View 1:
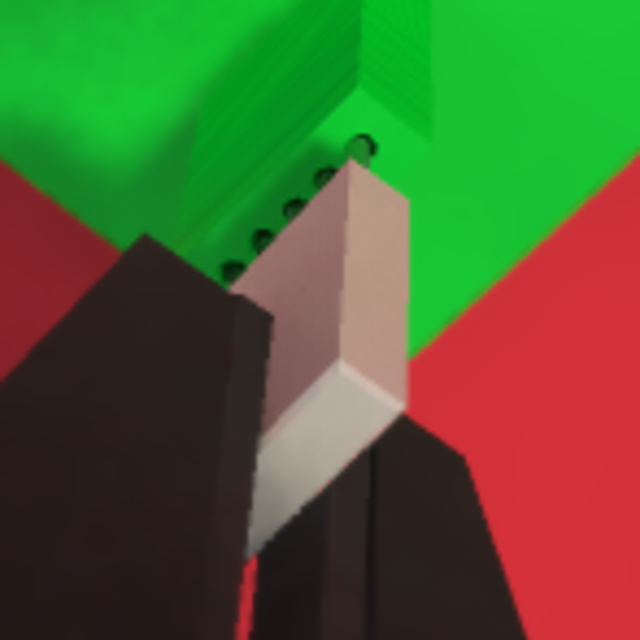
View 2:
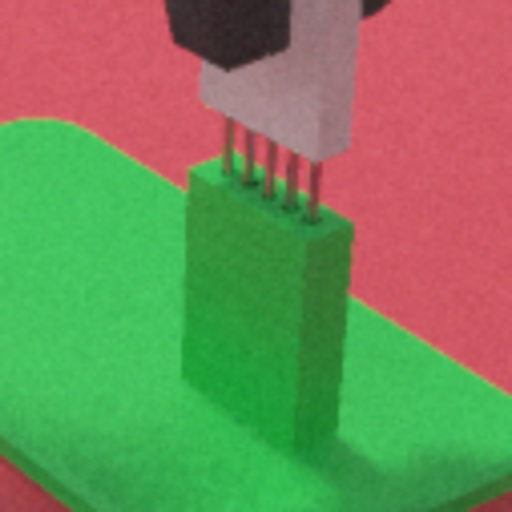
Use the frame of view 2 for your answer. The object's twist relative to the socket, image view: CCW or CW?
CCW
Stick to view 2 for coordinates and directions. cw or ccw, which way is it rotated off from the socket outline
ccw
